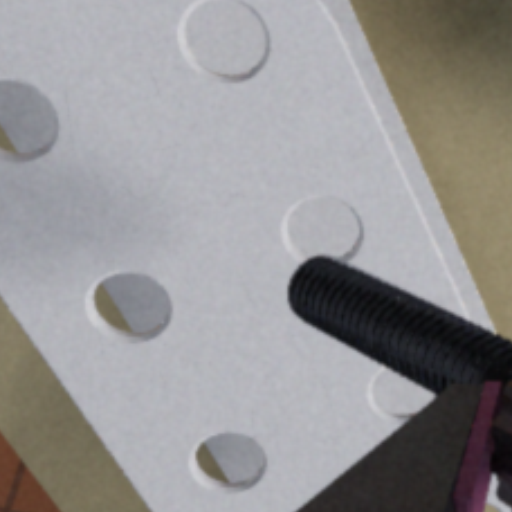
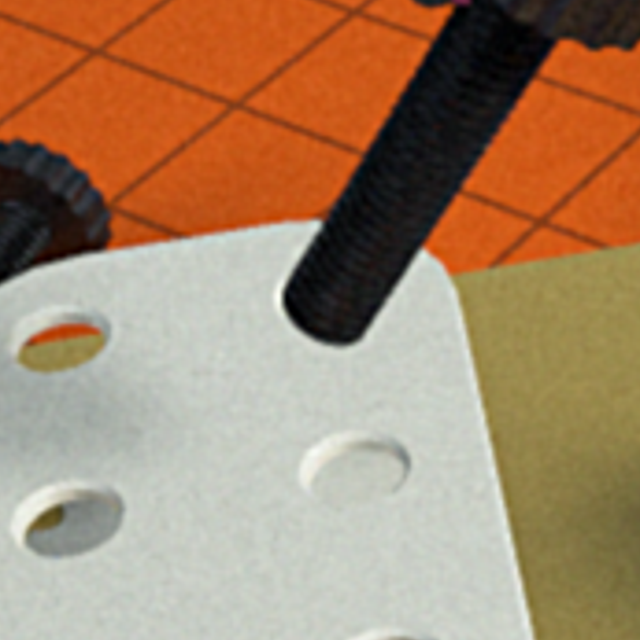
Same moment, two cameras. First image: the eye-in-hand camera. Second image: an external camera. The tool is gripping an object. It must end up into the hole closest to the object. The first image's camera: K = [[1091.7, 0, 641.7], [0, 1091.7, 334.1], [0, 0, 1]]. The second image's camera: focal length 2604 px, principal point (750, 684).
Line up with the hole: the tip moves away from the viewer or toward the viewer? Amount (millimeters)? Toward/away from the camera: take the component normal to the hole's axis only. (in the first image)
0 mm
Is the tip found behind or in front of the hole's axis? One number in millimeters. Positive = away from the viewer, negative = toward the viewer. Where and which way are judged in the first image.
0
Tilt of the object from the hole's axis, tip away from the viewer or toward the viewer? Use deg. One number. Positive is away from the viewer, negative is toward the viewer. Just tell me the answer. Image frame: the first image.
+8
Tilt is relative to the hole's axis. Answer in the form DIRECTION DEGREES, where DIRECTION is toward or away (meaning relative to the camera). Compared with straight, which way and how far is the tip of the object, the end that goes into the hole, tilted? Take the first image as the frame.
away 8
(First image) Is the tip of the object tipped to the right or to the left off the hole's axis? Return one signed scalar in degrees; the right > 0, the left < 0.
-33
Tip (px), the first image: (318, 288)
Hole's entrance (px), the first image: (322, 232)
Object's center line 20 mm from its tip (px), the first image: (404, 332)
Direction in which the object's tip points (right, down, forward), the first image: [-0.72, -0.30, 0.62]
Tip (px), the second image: (322, 312)
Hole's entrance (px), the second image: (354, 468)
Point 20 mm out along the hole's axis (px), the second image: (324, 327)
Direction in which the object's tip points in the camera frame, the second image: [-0.51, 0.54, 0.67]
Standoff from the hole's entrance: 22 mm
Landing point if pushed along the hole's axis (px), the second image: (355, 466)
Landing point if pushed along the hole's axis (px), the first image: (322, 230)
